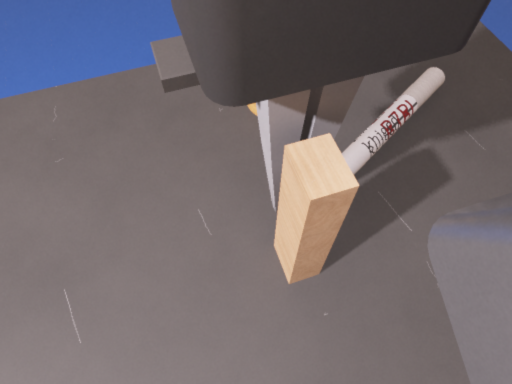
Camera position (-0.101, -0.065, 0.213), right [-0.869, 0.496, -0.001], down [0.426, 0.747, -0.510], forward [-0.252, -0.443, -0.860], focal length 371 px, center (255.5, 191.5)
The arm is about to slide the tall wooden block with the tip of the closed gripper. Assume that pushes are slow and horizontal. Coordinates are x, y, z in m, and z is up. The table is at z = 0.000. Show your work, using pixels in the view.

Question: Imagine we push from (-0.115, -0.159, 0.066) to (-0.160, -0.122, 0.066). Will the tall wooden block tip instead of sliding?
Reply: Center of mass: (305, 223)
Path: (181, 190) to (305, 208)
The push is 0.066 m up, and the edge of the base is 0.011 m past the center of mass.
Tipping takes table friction over about 0.2, and most tables have more.
Answer: Yes
